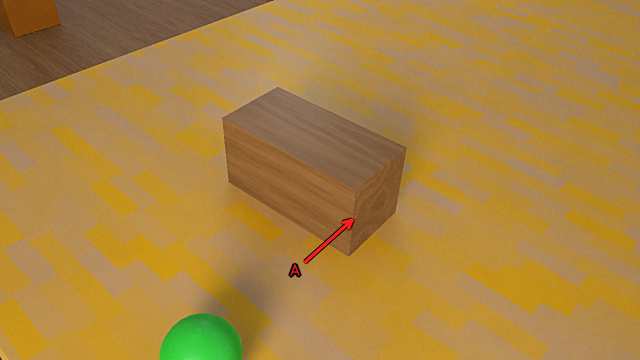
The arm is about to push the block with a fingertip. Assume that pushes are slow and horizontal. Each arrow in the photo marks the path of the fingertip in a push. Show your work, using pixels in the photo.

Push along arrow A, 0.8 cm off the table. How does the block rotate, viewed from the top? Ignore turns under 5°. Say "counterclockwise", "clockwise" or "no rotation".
Center of mass: (310, 166)
Path: (305, 261) to (351, 220)
Looking along the push, its line passes 4.4 cm right of the center of mass.
Pushing on the right turns it counterclockwise.
Answer: counterclockwise
